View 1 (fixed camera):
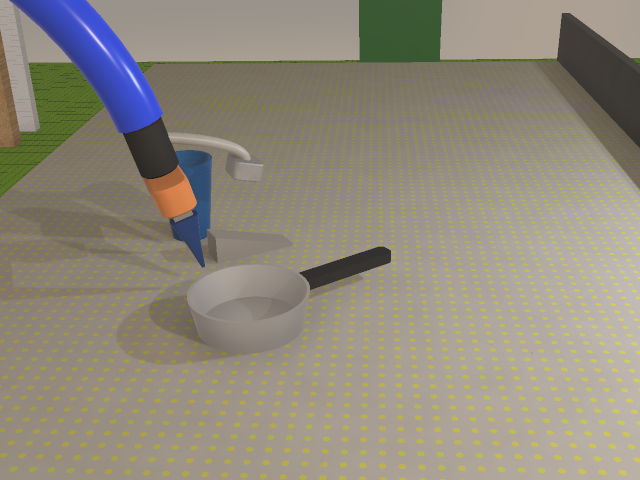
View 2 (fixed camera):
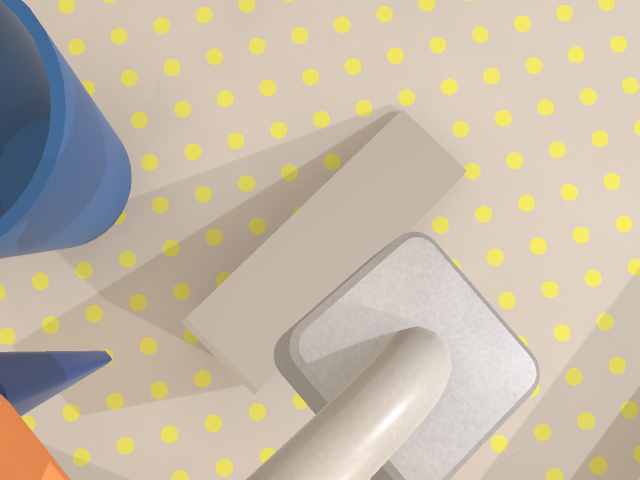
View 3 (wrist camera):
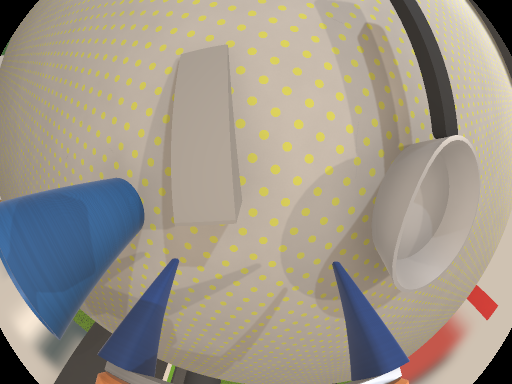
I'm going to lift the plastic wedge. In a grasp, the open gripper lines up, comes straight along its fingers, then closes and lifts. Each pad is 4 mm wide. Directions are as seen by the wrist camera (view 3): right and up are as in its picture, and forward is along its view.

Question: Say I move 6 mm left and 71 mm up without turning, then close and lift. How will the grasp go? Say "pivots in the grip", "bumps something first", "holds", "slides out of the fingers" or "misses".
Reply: holds

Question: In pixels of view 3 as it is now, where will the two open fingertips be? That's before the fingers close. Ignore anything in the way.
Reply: (168, 148) and (325, 149)

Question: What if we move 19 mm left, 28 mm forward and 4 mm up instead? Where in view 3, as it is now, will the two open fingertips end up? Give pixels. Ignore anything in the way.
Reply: (171, 241) and (296, 247)
